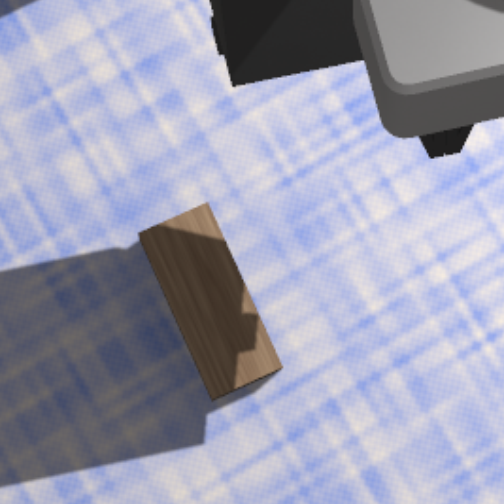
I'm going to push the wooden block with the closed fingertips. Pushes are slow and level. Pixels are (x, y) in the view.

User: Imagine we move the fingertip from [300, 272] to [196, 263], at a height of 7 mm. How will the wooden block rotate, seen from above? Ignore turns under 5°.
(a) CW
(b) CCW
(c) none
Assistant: b
